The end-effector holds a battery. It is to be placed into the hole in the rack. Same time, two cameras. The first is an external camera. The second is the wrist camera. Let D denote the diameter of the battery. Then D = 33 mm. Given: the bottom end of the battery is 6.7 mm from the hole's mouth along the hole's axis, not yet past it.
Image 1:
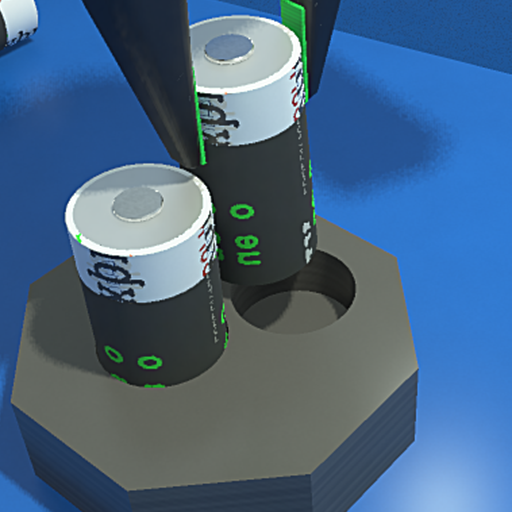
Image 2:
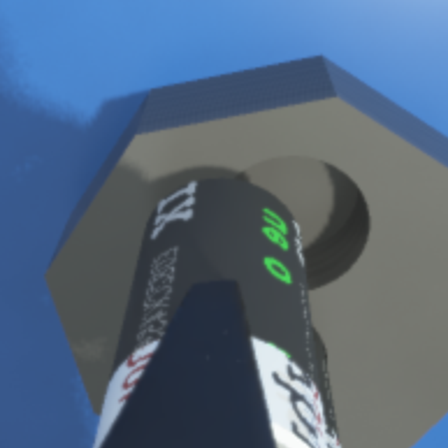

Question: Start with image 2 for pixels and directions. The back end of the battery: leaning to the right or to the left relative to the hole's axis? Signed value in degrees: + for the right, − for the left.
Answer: -1
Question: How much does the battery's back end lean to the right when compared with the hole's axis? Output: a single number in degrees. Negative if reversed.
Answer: -1
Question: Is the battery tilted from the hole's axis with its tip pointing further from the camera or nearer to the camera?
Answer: Nearer
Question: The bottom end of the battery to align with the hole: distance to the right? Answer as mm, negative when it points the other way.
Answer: 15
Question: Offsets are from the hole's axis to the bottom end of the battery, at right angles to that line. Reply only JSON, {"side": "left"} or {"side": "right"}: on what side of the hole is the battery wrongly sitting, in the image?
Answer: {"side": "left"}
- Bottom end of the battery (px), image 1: (257, 243)
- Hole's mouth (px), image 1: (293, 288)
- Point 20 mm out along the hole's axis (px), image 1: (289, 232)
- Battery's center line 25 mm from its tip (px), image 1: (246, 172)
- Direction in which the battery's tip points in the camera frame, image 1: [0.03, 0.72, 0.69]
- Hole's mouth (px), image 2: (290, 227)
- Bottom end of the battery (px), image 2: (222, 246)
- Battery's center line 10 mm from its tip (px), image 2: (220, 275)
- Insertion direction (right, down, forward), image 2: [0.05, -0.41, 0.91]
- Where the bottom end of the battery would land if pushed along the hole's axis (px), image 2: (222, 230)
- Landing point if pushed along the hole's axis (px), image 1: (258, 262)
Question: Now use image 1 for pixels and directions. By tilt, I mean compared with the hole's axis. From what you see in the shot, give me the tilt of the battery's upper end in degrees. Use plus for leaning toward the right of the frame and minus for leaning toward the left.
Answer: -2°
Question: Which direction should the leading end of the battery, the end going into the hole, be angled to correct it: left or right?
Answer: left
